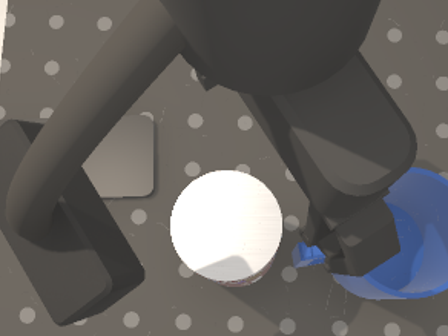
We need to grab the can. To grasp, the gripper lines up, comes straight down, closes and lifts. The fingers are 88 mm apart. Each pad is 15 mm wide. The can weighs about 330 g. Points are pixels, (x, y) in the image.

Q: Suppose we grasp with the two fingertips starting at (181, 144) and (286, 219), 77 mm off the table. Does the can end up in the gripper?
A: No.
